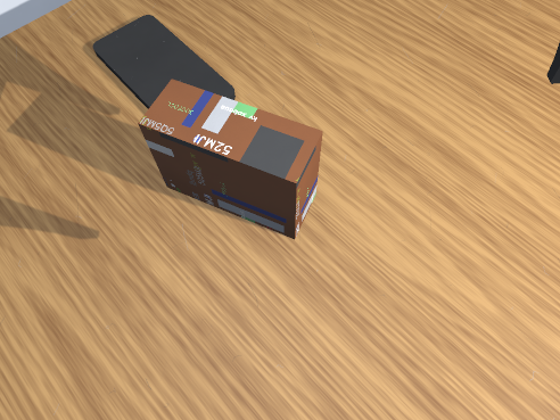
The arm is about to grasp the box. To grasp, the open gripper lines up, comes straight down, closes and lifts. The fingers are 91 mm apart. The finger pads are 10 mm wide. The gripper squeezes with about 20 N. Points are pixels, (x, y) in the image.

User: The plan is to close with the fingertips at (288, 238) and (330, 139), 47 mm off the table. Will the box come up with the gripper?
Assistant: Yes
